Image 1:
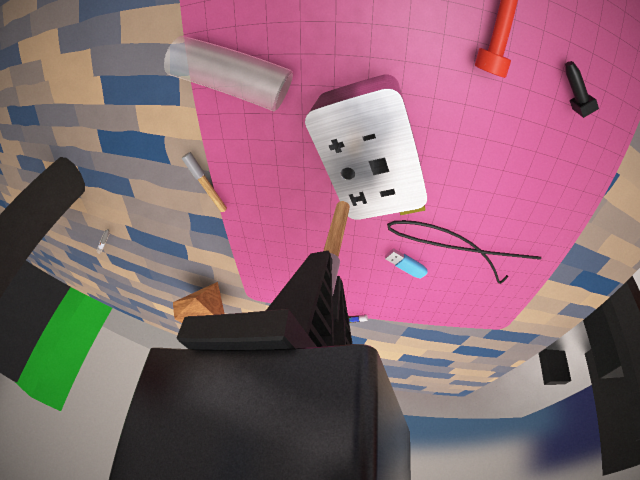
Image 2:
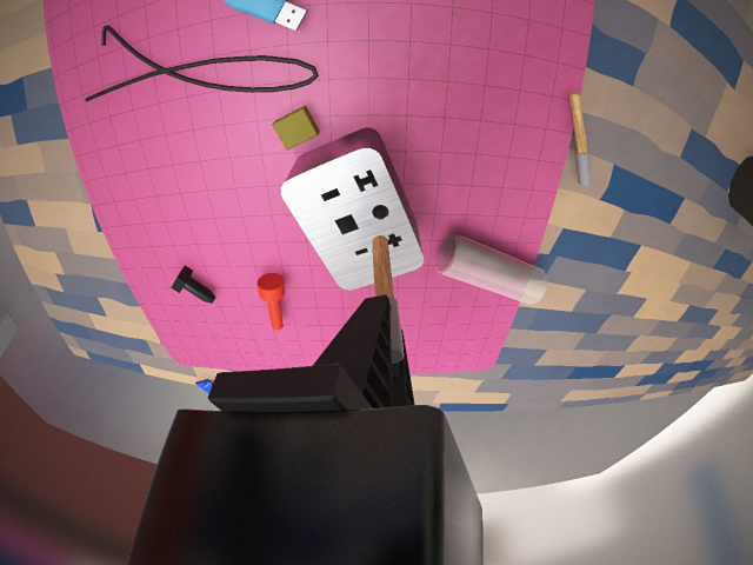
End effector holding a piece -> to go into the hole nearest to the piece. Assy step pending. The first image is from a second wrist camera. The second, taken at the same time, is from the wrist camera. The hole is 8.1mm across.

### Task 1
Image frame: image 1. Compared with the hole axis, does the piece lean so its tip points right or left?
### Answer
Right
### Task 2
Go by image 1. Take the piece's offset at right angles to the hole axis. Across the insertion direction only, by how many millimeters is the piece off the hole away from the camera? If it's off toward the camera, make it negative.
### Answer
+1.6 mm
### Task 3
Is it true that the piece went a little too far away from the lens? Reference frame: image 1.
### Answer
Yes
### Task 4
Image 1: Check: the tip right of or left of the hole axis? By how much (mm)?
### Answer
Right, 0.9 mm
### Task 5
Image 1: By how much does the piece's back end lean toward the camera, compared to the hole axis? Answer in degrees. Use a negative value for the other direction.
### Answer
1
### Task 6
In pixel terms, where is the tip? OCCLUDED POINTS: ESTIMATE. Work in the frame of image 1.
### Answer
(343, 205)
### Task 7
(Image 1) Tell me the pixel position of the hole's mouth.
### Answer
(347, 173)
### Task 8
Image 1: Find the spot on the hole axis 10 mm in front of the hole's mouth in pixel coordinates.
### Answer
(346, 183)
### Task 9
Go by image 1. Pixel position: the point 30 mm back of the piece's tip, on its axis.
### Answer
(332, 246)
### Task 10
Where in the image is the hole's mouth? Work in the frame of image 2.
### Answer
(380, 212)
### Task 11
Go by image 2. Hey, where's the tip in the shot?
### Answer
(379, 240)
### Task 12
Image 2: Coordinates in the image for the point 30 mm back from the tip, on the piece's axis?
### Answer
(383, 288)
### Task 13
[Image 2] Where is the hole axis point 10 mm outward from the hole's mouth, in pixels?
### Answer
(380, 222)
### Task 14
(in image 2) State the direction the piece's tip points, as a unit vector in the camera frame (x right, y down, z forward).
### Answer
[-0.05, -0.67, 0.74]
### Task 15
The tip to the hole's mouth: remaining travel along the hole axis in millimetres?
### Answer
27.9 mm
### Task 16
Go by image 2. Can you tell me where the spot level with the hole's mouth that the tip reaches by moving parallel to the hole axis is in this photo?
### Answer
(379, 209)
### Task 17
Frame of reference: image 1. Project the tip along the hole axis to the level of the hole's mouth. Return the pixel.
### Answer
(349, 176)
